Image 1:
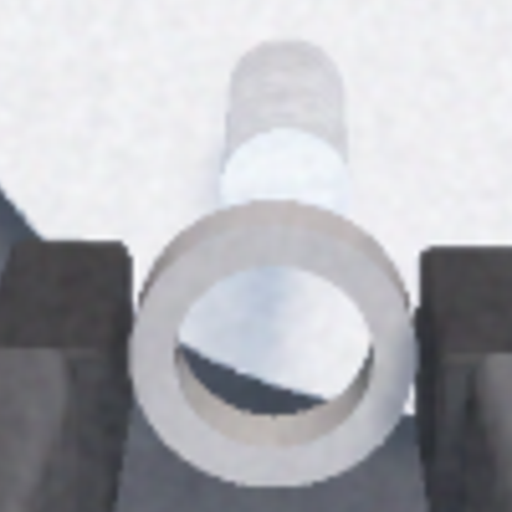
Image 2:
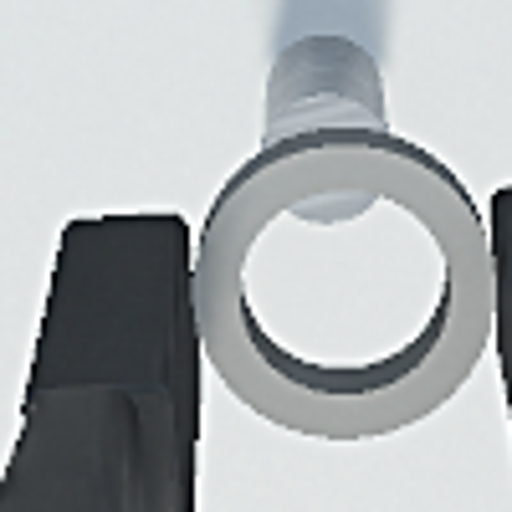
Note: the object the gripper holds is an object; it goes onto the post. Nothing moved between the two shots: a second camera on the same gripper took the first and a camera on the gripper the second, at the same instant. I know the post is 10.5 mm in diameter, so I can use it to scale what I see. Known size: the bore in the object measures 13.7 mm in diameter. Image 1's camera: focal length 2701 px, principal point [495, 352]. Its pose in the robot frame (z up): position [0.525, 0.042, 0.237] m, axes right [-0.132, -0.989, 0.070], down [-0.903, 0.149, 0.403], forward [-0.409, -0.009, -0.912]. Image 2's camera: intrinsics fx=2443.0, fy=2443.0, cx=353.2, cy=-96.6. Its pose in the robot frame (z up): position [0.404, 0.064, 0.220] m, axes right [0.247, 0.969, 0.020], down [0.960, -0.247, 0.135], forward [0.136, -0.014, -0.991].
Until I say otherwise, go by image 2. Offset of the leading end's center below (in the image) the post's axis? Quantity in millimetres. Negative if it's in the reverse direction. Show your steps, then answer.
Leading end at [343, 269], post at [326, 159]
Gap along the axis ≈ 29.2 mm
Pushed straight on, it lands at [337, 164]
Its miss has a component of 5.0 px down in the image
Scale that way ≈ 12.34 px/mm
Offset = 5.0 / 12.34 = 0.4 mm
=> 0.4
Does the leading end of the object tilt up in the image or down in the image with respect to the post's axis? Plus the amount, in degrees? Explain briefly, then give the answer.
Leading end at [343, 269]
10 mm back along its center line: [346, 315]
If it were straight, that would be at [345, 314]
The difference has a component of 1.1 px down in the image
At about 15.31 px/mm, that's 1.1 / 15.31 = 0.1 mm
Its rear end leans asin(0.1 / 10) = 1° that way, so its leading end points up in the image
=> 1 degree up
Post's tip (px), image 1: [286, 191]
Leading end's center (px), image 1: [274, 328]
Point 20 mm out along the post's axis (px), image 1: [285, 285]
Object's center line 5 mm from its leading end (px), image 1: [274, 356]
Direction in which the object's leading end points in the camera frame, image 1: [-0.07, -0.40, 0.92]
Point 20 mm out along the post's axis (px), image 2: [329, 227]
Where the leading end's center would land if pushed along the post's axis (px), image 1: [276, 185]
